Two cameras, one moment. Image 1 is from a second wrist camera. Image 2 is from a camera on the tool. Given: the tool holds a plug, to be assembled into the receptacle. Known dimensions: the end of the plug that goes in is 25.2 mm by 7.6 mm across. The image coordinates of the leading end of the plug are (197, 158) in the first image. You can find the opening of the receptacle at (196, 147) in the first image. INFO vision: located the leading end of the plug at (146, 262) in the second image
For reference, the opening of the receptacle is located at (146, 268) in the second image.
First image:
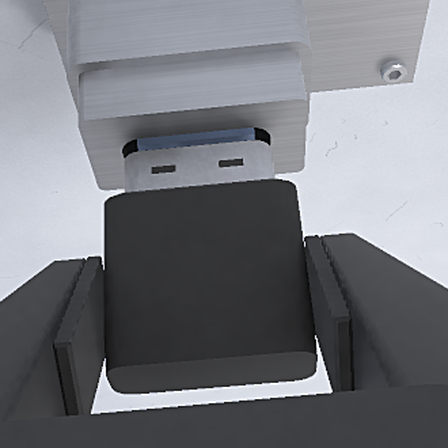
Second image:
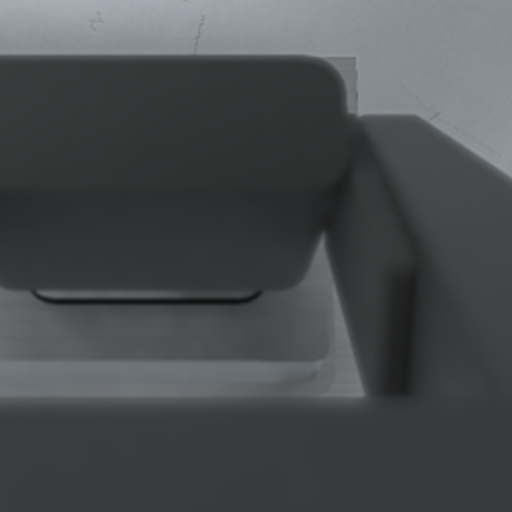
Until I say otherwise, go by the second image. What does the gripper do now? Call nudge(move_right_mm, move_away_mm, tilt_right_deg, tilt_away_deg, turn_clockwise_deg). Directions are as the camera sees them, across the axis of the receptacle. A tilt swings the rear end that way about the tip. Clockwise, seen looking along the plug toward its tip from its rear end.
nudge(0.1, 0.0, 0, 0, 0)
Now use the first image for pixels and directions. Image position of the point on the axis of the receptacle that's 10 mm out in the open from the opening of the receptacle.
(200, 195)
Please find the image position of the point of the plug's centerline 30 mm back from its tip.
(208, 315)
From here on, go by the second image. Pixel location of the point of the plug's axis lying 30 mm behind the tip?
(147, 163)
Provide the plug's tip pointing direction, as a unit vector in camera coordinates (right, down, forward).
[0.00, 0.31, 0.95]
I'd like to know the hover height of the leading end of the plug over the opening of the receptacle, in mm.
2.3 mm
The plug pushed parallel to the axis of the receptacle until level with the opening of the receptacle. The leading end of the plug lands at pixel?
(146, 268)
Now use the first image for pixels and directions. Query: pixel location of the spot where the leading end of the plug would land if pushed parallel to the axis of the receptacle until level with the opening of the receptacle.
(197, 147)
